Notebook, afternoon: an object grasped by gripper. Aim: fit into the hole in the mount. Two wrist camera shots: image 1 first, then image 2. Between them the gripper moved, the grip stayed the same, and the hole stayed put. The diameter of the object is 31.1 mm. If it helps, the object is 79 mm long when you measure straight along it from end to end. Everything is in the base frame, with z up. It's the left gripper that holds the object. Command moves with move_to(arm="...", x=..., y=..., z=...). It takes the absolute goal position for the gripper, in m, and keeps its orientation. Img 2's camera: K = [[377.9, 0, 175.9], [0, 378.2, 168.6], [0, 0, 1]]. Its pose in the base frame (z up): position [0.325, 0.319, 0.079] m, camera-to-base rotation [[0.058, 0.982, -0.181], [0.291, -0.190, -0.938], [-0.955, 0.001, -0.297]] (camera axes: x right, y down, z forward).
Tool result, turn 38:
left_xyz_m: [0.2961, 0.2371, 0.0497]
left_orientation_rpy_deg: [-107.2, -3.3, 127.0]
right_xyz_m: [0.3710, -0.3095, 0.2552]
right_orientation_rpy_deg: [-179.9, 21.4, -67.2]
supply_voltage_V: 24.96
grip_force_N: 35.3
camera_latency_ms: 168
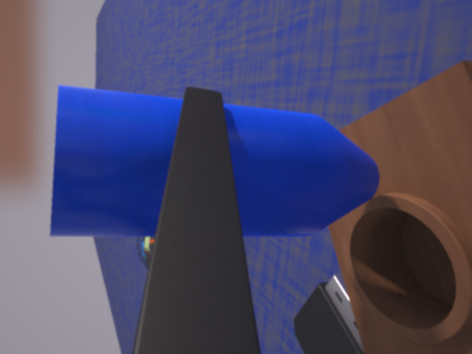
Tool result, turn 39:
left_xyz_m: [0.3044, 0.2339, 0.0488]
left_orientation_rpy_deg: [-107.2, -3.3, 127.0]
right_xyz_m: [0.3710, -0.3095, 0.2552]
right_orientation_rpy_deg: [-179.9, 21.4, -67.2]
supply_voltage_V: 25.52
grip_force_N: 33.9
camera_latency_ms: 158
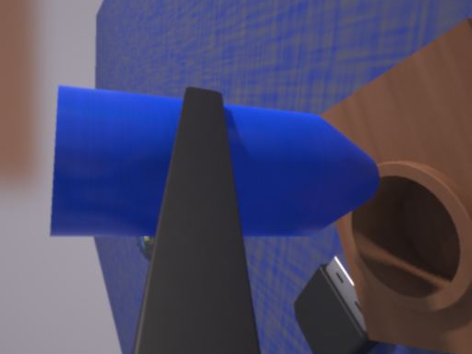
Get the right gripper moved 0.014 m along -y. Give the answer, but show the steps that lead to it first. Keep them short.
Now at [0.3710, -0.3095, 0.2552]
Move by [0.0000, -0.0140, 0.0000]
x: 0.3710 + 0.0000 = 0.3710
y: -0.3095 - 0.0140 = -0.3235
z: 0.2552 + 0.0000 = 0.2552
Answer: move_to(arm="right", x=0.3710, y=-0.3235, z=0.2552)

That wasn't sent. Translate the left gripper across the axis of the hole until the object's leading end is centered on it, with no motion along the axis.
move_to(arm="left", x=0.3210, y=0.2349, z=0.0470)
